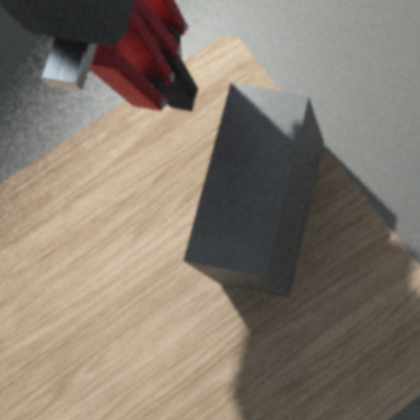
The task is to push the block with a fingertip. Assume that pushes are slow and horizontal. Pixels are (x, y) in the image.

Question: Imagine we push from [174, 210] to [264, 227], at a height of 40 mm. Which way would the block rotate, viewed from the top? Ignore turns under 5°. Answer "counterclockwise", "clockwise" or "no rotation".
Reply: counterclockwise
